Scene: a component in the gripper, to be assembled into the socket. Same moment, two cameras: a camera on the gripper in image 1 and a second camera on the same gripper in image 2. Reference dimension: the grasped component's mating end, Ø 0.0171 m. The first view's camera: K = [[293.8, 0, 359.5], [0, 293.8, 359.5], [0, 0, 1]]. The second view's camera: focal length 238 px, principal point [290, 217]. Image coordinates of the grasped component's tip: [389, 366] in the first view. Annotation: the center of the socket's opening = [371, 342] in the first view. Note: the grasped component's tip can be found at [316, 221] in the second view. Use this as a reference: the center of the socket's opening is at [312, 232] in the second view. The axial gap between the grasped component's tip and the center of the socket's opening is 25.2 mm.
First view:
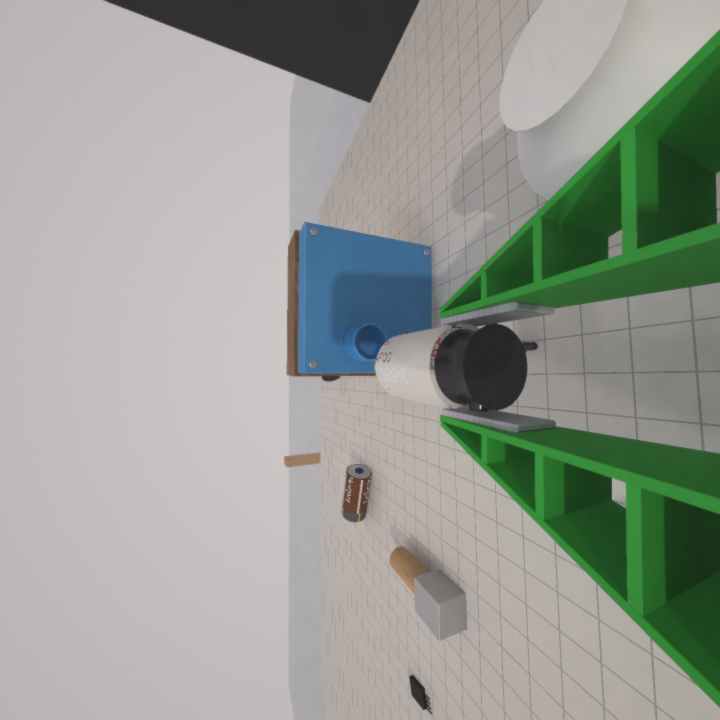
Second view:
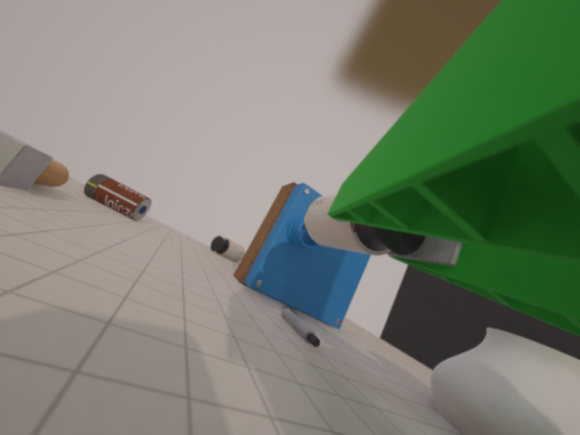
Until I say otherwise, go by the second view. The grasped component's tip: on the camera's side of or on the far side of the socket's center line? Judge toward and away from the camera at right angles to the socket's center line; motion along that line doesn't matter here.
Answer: Camera's side
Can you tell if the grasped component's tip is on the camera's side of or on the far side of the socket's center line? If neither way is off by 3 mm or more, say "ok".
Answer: Camera's side
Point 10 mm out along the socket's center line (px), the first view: [379, 340]
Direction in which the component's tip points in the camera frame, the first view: [-0.39, 0.02, 0.92]
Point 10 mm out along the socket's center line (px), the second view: [319, 233]
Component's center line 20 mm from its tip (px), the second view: [334, 220]
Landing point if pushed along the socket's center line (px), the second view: [298, 221]
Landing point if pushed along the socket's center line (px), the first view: [368, 366]
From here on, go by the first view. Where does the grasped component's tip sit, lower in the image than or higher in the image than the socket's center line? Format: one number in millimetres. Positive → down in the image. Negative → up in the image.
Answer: +13.6
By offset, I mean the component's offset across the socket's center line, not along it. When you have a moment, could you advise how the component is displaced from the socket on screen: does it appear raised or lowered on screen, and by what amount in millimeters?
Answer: Lowered, 13.6 mm
